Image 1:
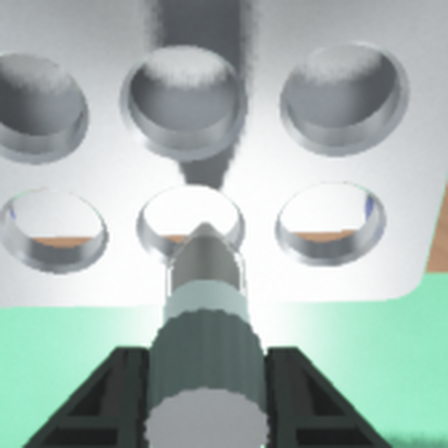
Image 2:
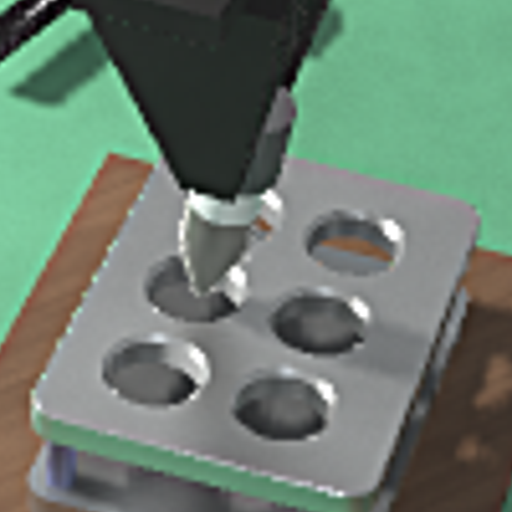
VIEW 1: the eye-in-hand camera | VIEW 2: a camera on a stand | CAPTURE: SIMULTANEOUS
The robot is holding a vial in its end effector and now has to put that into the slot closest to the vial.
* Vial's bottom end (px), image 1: (205, 228)
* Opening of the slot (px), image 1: (190, 230)
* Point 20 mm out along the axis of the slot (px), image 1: (189, 321)
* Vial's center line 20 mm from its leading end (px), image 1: (206, 309)
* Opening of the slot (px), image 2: (195, 287)
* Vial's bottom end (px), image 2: (202, 291)
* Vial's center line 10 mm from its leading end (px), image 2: (212, 249)
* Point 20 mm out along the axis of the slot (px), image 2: (204, 198)
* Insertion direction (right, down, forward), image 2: [-0.12, 0.76, 0.64]
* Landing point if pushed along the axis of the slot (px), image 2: (201, 299)
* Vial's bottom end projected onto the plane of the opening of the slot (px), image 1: (205, 221)
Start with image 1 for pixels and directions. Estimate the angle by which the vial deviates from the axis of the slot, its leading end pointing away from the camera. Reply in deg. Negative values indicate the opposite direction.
7
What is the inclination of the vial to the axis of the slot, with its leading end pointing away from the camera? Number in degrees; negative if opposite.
7
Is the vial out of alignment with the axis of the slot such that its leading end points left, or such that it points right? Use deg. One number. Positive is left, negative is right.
0
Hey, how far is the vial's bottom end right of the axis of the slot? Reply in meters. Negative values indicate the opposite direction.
0.002
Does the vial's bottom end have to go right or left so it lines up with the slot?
Left
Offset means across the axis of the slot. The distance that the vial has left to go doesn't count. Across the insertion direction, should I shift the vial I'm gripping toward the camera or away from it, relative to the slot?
I should shift it away from the camera.
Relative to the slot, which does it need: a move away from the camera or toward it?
away
